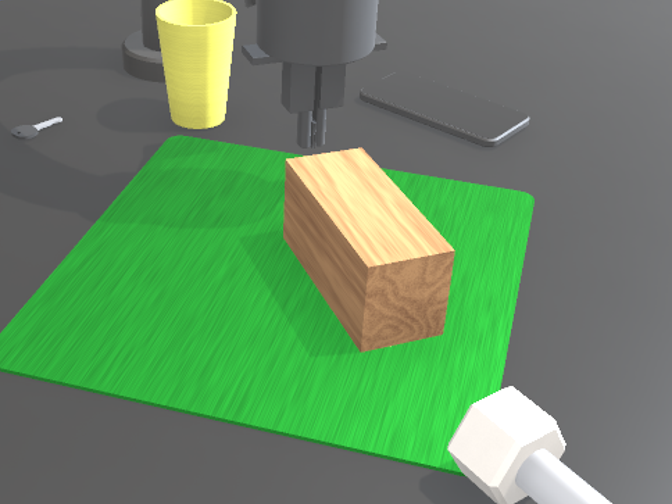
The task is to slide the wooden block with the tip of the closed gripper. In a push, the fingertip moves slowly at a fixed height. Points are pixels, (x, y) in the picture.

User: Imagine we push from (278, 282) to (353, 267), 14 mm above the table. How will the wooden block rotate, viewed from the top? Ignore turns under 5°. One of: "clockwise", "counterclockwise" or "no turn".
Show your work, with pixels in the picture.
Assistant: In the picture, it goes mostly right.
The center of mass is at (361, 243). Projected to the push's height, it's at (359, 266).
The push's line passes through the center of mass.
Pushing right, through the center of mass, slides it with almost no turn.
Answer: no turn
